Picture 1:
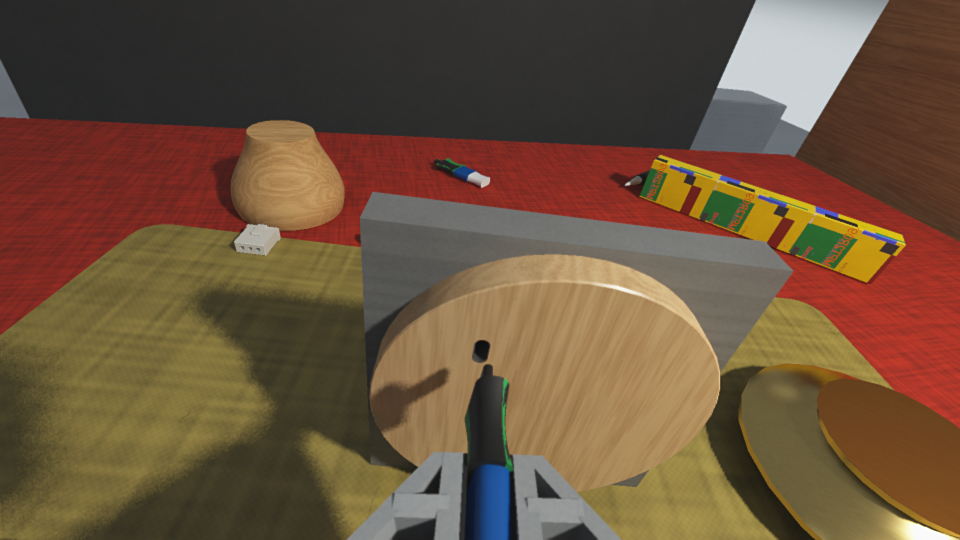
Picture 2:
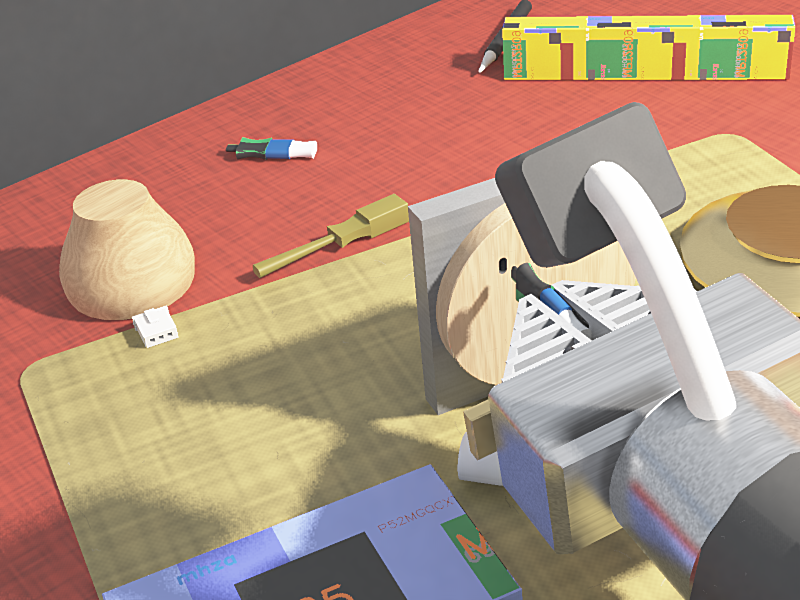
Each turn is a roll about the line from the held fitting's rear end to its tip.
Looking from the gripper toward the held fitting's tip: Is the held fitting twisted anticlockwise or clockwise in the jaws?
clockwise
